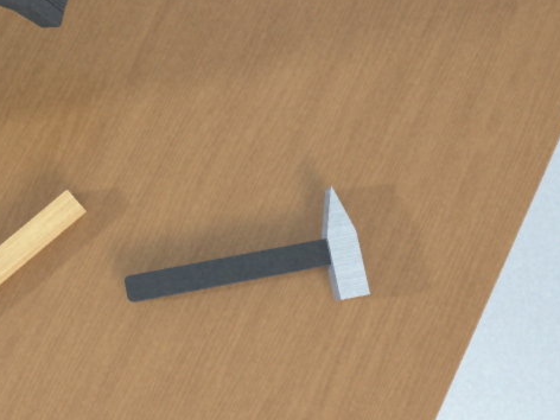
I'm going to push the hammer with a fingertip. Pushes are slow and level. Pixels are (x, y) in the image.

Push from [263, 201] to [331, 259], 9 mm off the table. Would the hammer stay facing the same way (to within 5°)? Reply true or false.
false
